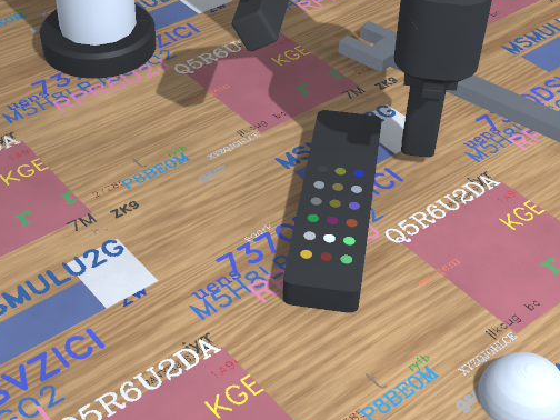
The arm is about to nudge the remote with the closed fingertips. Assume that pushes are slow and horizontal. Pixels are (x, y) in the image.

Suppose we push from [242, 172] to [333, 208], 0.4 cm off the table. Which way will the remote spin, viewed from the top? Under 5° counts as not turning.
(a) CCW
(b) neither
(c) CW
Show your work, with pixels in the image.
In the image, it goes mostly right.
The center of mass is at [336, 201]. Projected to the push's height, it's at [335, 207].
The push's line passes through the center of mass.
Pushing right, through the center of mass, slides it with almost no turn.
Answer: b
